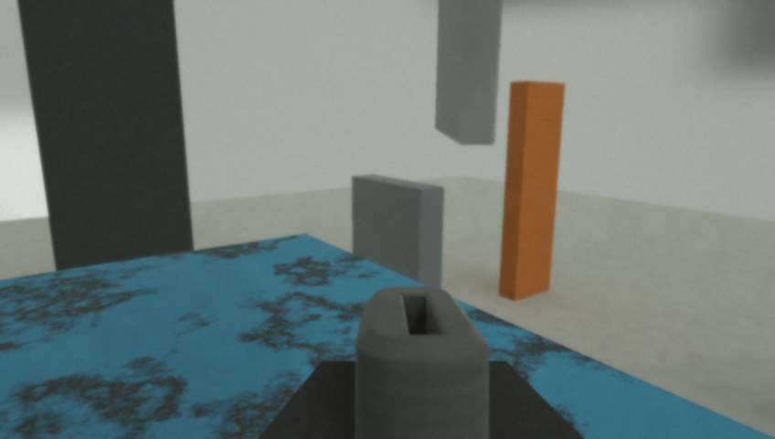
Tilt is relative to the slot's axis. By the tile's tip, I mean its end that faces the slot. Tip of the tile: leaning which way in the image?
Left
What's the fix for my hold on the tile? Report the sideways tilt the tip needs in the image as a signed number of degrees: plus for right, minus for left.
2°
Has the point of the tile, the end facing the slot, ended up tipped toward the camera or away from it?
Away from it
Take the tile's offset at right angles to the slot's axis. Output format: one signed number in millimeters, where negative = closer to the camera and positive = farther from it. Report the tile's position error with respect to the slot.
-5.2
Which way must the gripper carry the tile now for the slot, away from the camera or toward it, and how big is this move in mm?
Away from the camera, 5.2 mm.
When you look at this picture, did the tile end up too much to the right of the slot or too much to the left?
right
